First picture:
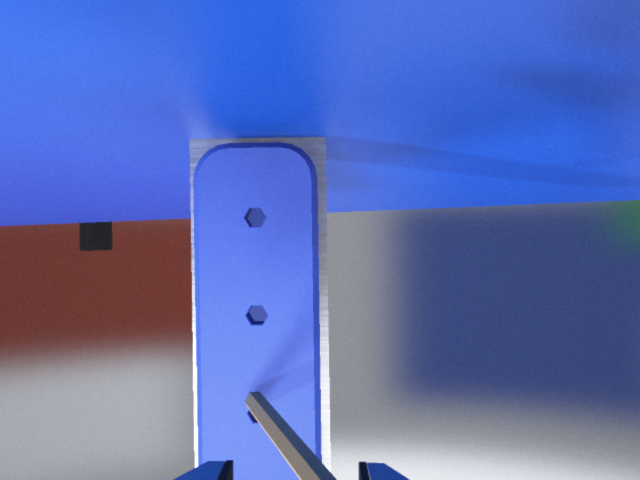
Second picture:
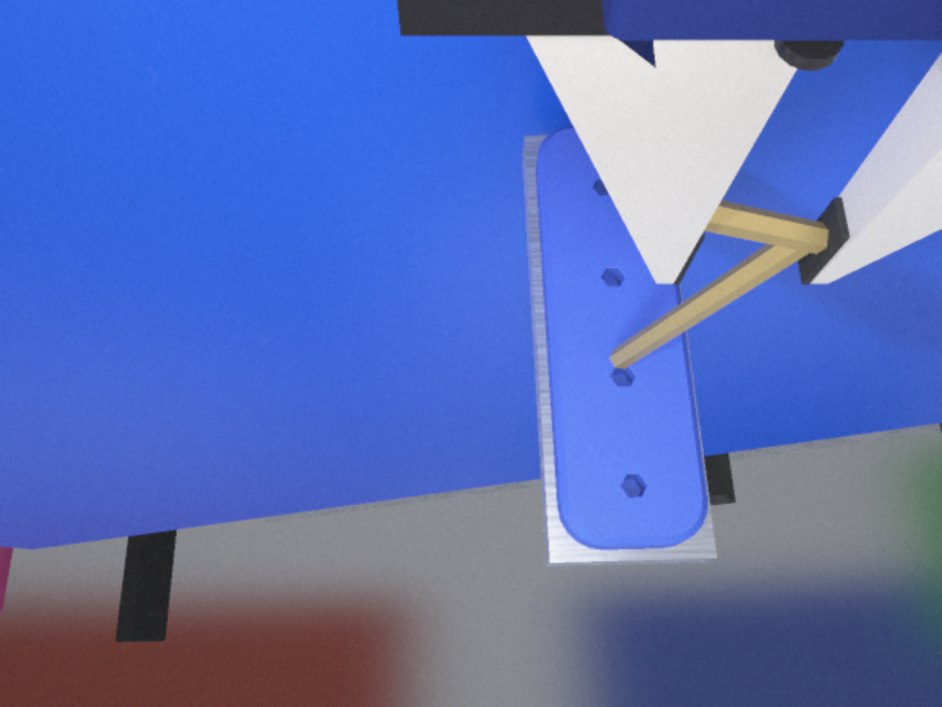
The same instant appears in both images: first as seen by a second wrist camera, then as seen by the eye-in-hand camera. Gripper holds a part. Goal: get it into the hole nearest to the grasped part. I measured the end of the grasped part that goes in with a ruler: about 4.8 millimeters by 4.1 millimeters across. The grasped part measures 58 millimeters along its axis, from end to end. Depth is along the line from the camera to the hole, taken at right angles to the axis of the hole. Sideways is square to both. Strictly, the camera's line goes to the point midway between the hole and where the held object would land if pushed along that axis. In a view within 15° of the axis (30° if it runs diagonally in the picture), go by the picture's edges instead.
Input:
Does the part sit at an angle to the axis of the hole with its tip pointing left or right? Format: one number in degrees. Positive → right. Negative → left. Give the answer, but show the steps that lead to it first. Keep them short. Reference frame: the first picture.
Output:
Tip at [254, 400]
30 mm back along its center line: [291, 446]
If it were straight, that would be at [233, 451]
The difference has a component of 52.6 px right
At about 5.5 px/mm, that's 52.6 / 5.5 = 9.6 mm
Its rear end leans asin(9.6 / 30) = 19° that way, so its tip points left
So: -19

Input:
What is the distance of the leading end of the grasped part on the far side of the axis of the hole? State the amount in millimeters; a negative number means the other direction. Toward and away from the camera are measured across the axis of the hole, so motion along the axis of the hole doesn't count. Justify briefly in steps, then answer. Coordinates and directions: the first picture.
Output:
The first picture: tip at [254, 400], hole at [258, 413]
The second picture: tip at [618, 359], hole at [623, 375]
Let g be the gap along the axis, d the offset away from the first picture's camera, and s the offset to the right in the first picture
s ≈ -2.1 mm
In the first picture it looks -2.4 mm out along the axis: 0.33 g + 0.94 d + 0.02 s = -2.4
In the second picture it looks 2.5 mm out along the axis: 0.37 g - 0.91 d + 0.18 s = 2.5
Solving: g = 0.9 mm, d = -2.8 mm
So: -2.8

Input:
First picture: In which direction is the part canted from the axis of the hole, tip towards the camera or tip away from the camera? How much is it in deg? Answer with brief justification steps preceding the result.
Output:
Tip at [254, 400]
30 mm back along its center line: [291, 446]
If it were straight, that would be at [233, 451]
The difference has a component of 20.5 px towards the camera
At about 5.49 px/mm, that's 20.5 / 5.49 = 3.7 mm
Its rear end leans asin(3.7 / 30) = 7° that way, so its tip points away from the camera
So: 7° away

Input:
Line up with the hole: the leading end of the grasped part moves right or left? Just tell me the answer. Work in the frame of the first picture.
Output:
Right
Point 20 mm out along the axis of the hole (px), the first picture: [246, 446]
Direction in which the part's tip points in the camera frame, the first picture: [-0.34, 0.00, 0.94]
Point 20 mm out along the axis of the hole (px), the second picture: [642, 341]
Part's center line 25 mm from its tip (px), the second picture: [687, 314]
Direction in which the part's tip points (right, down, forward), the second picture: [-0.34, 0.34, 0.88]
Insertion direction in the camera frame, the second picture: [0.00, 0.35, 0.94]
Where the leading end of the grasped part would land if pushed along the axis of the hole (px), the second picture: [617, 360]
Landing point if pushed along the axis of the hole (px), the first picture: [254, 399]

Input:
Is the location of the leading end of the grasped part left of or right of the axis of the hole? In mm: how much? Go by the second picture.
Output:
2.5 mm left

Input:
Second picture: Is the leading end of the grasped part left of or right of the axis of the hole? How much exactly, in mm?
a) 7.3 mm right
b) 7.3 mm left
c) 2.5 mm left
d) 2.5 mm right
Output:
c
